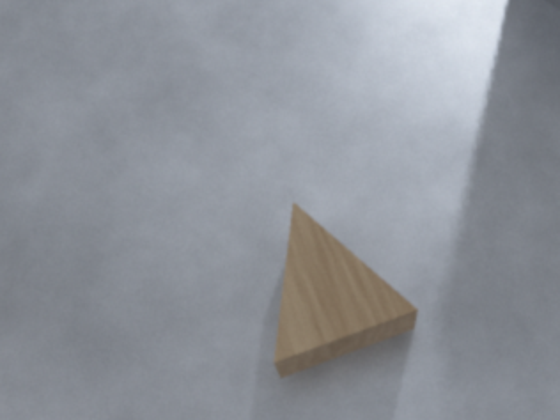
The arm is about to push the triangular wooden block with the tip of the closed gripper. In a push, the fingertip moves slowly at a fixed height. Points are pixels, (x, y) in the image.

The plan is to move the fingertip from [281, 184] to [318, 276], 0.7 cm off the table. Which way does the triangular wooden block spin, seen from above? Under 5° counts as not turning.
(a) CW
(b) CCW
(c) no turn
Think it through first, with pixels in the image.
In the image, it goes mostly down.
The center of mass is at [329, 299].
The push's line passes through the center of mass.
Pushing down, through the center of mass, slides it with almost no turn.
Answer: c
